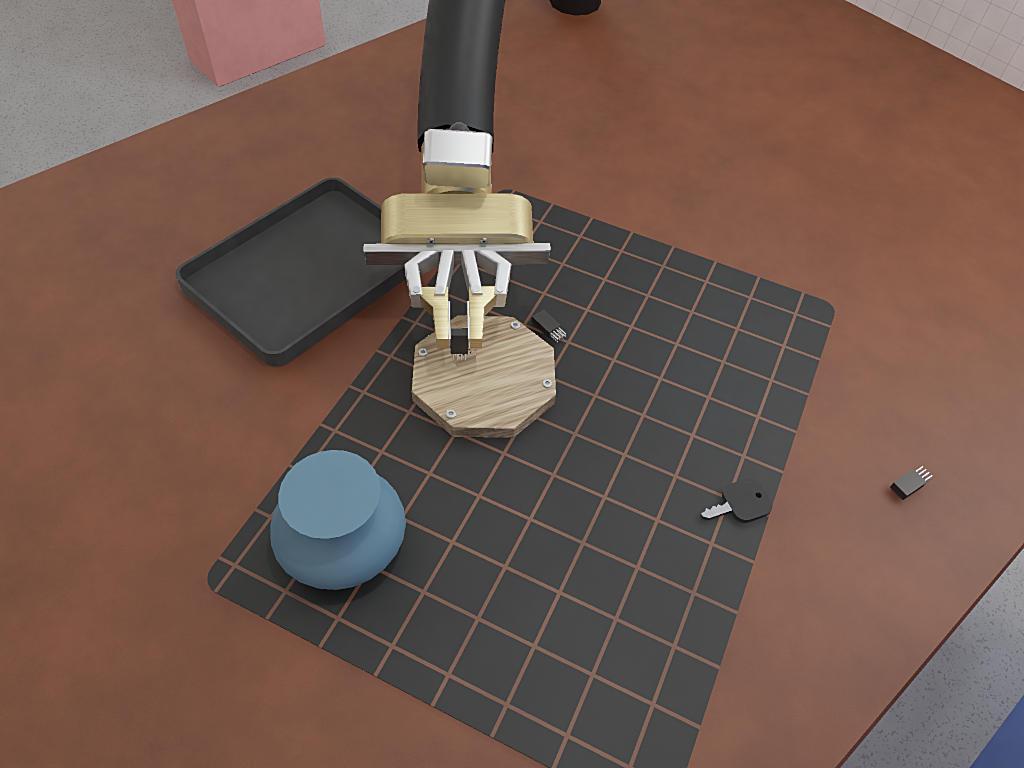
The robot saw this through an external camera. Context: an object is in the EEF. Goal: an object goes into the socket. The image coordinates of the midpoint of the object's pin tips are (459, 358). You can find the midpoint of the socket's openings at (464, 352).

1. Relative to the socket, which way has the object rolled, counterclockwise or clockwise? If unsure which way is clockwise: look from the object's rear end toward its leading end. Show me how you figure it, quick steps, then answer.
Across its leading end, its midline runs from (453, 358) to (465, 358)
Matched to the socket, that would run from (453, 360) to (465, 356)
So it's rolled about 20° clockwise
Answer: Clockwise
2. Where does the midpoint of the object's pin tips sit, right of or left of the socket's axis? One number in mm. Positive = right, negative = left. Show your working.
Leading end at (459, 358), socket at (464, 352)
Gap along the axis ≈ 5.3 mm
Pushed straight in, it lands at (459, 363)
Its miss has a component of 5.1 px left
Scale that way ≈ 1.51 px/mm
Offset = 5.1 / 1.51 = 3.4 mm
Answer: -3.4
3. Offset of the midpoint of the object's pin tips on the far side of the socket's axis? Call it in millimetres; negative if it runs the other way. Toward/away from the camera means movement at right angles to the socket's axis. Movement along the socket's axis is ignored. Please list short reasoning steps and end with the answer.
Leading end at (459, 358), socket at (464, 352)
Gap along the axis ≈ 5.3 mm
Pushed straight in, it lands at (459, 363)
Its miss has a component of 10.6 px towards the camera
Scale that way ≈ 1.18 px/mm
Offset = 10.6 / 1.18 = 9.0 mm
Answer: -9.0
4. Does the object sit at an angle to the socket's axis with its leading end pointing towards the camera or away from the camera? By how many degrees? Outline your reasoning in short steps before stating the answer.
Leading end at (459, 358)
20 mm back along its center line: (459, 338)
If it were straight, that would be at (459, 338)
The difference has a component of 0.0 px away from the camera
At about 1.21 px/mm, that's 0.0 / 1.21 = 0.0 mm
Its rear end leans asin(0.0 / 20) = 0° that way
Answer: 0°
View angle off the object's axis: 39°
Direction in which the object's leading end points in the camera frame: [-0.05, 0.60, 0.80]
